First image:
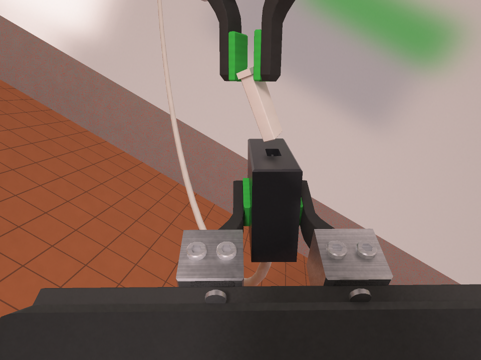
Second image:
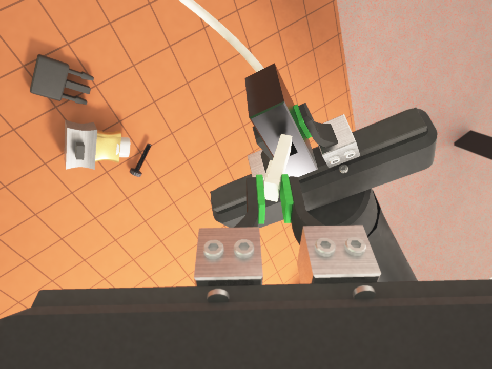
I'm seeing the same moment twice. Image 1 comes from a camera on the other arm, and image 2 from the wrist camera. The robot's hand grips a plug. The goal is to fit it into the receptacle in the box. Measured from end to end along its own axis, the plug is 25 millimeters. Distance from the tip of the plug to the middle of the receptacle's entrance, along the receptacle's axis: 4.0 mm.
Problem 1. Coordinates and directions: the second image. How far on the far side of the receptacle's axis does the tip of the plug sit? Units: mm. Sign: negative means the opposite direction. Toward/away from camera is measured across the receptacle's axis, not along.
-6
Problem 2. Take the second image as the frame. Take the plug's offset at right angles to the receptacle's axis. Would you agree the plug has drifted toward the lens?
Yes
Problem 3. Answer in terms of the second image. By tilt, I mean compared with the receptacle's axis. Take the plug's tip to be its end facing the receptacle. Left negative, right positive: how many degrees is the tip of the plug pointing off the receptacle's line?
21°
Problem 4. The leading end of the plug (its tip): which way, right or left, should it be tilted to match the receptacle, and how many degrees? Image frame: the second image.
Left, 21°
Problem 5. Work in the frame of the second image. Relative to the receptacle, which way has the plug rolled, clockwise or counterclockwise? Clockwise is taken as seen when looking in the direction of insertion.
Clockwise
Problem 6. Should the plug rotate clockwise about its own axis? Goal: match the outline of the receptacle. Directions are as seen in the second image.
No
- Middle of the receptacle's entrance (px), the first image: (273, 152)
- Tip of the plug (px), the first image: (273, 136)
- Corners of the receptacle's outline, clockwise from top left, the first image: (265, 148), (278, 148), (281, 156), (267, 156)
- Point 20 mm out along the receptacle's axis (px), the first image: (275, 92)
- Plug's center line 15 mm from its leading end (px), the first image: (259, 96)
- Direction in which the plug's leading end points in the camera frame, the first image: [0.36, 0.88, 0.31]
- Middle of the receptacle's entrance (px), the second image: (288, 147)
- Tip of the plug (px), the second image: (285, 142)
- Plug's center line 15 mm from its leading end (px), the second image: (277, 170)
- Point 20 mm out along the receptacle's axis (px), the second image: (296, 181)
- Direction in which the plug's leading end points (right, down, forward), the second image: [0.28, -0.77, 0.57]
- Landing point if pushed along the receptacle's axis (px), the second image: (284, 136)
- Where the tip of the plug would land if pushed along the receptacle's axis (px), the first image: (273, 147)
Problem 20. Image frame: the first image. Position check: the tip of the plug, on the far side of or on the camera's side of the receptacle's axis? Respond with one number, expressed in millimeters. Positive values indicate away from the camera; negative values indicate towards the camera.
6
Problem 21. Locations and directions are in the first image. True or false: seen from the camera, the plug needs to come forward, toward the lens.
True
